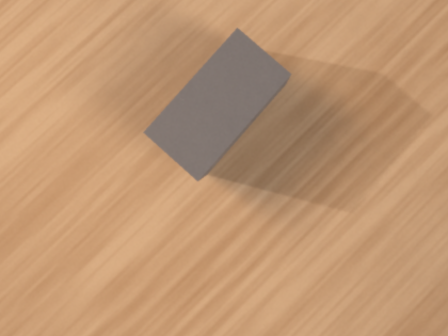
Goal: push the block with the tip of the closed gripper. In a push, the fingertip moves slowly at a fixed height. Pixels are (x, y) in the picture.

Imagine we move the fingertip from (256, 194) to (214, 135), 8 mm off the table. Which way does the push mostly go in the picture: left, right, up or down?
up

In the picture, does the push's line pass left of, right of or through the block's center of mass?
Left of it

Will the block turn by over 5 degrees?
Yes
